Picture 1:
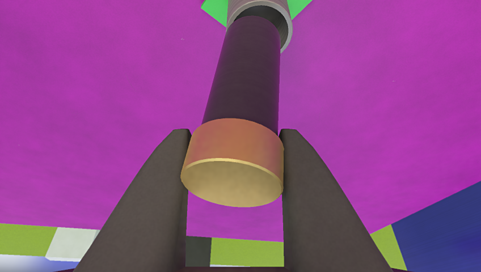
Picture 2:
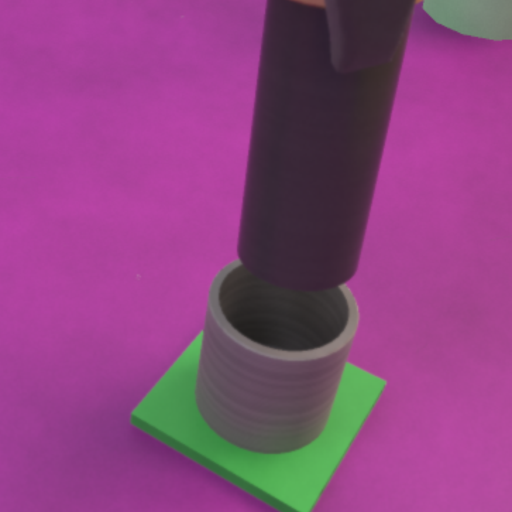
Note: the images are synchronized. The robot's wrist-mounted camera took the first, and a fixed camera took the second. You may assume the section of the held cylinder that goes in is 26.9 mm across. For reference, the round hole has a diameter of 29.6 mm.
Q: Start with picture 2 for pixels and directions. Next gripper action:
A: Swing the held cylinder's tail end 3° to the right and 6° toward the viewer, pivoting on its leading end. Shift the held cylinder 4.4 mm toward the viewer. Then slide it straight in.
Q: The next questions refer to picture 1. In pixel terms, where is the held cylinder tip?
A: [252, 43]
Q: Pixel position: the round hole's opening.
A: [259, 34]
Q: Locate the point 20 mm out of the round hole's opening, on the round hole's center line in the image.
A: [261, 58]
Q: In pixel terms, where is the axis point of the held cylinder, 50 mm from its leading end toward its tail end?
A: [240, 122]
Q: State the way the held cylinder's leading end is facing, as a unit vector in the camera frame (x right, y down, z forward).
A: [0.11, -0.79, 0.60]
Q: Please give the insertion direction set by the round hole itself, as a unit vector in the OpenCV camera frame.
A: [0.00, -0.79, 0.61]
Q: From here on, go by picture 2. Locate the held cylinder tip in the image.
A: [297, 253]
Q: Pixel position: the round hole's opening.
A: [283, 302]
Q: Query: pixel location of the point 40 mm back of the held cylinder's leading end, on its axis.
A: [325, 88]
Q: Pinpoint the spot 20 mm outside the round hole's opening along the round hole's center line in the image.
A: [298, 235]
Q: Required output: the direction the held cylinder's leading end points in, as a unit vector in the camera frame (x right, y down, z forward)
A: [-0.03, 0.82, 0.57]
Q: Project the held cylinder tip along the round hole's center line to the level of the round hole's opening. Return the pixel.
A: [289, 289]
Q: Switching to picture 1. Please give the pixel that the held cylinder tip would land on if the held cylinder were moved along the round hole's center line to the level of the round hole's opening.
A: [251, 30]
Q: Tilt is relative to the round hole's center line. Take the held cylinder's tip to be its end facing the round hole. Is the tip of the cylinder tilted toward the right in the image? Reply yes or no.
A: yes
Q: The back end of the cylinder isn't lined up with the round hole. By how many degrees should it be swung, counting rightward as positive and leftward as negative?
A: +6°
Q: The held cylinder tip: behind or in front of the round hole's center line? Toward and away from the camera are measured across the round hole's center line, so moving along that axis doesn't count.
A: In front
